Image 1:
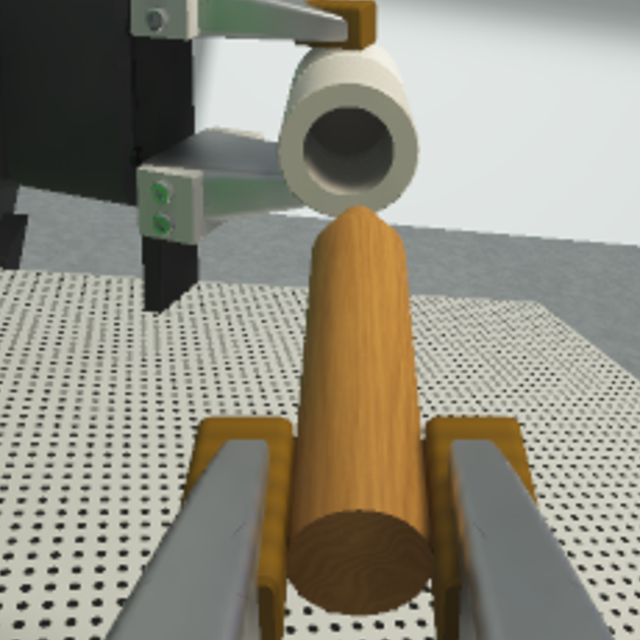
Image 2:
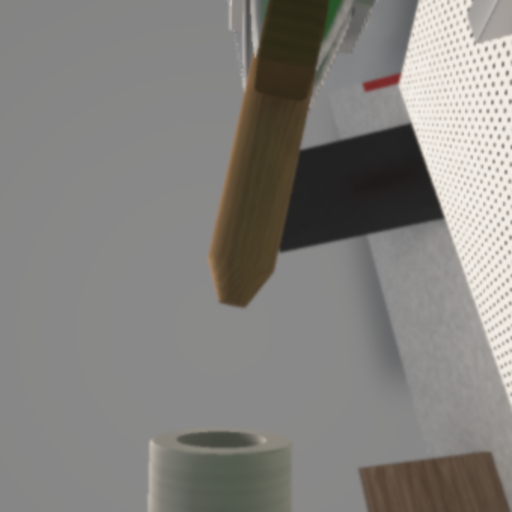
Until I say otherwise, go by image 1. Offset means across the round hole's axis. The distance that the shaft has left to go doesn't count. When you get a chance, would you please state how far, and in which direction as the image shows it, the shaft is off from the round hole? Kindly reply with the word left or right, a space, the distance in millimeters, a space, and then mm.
right 1.3 mm

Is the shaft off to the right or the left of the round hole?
It's off to the right.

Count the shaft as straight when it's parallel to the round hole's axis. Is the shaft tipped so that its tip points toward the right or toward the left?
Its tip points toward the right.

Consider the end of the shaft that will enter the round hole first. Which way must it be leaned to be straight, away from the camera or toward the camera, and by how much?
Away from the camera, 12°

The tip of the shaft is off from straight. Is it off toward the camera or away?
toward

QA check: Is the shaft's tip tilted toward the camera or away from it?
The tip is tilted 12° toward the camera.

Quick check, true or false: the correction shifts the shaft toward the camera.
True

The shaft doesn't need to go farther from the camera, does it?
No, it doesn't.

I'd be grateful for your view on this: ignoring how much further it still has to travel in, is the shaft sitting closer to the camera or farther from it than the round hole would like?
farther
